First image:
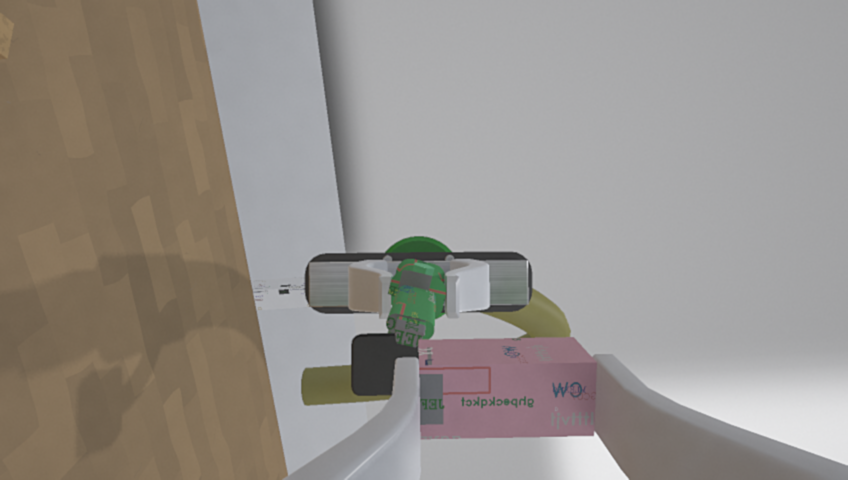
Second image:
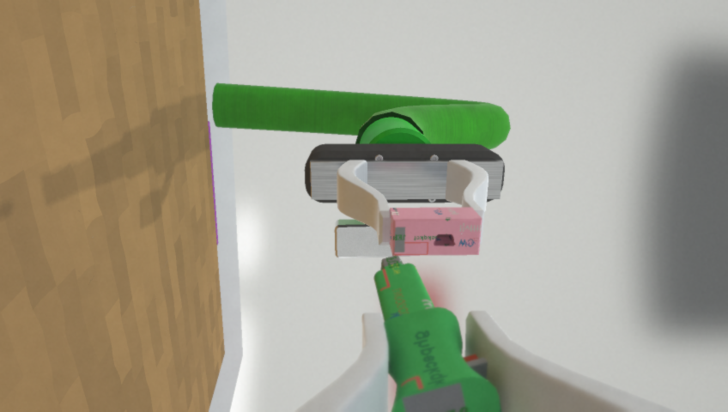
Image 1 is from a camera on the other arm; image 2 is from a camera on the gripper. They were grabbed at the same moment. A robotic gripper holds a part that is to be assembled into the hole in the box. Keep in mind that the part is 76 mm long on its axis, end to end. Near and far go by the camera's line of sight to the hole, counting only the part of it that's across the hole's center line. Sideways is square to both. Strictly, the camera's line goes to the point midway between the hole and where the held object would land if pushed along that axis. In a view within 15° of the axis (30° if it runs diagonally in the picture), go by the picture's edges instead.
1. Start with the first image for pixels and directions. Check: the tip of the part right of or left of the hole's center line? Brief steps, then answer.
Tip at (408, 337), hole at (508, 365)
Gap along the axis ≈ 21.7 mm
Pushed straight in, it lands at (406, 368)
Its miss has a component of 100.7 px left
Scale that way ≈ 4.33 px/mm
Offset = 100.7 / 4.33 = 23.3 mm
=> left
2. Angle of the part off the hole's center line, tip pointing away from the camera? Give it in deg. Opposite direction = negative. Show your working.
Tip at (408, 337)
50 mm back along its center line: (416, 295)
If it were straight, that would be at (410, 292)
The difference has a component of 3.9 px away from the camera
At about 2.65 px/mm, that's 3.9 / 2.65 = 1.5 mm
Its rear end leans asin(1.5 / 50) = 2° that way, so its tip points toward the camera
=> -2
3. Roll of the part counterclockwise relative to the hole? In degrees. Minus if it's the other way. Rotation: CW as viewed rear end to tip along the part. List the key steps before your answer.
Across its tip, its midline runs from (393, 334) to (423, 341)
Matched to the hole, that would run from (392, 337) to (423, 337)
So it's rolled about 14° counterclockwise
=> 14
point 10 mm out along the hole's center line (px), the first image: (501, 350)
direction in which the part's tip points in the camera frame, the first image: [-0.03, 0.12, -0.99]
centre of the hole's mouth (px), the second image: (444, 240)
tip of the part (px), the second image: (391, 262)
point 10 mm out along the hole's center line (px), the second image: (450, 249)
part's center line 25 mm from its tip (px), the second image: (402, 295)
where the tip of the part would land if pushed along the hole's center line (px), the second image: (385, 240)
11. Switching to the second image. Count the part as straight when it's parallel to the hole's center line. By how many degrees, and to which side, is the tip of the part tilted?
3° to the left
